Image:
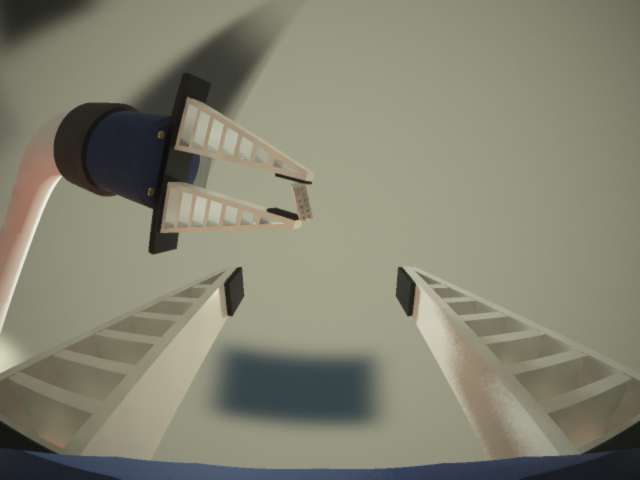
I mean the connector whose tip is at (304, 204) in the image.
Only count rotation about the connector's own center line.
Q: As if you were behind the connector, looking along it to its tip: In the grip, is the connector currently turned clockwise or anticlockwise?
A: clockwise

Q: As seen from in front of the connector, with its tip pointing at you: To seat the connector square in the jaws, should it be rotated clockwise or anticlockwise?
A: clockwise

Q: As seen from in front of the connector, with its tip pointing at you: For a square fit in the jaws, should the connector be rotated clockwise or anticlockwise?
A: clockwise

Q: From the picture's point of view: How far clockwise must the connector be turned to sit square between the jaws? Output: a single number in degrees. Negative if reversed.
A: 27
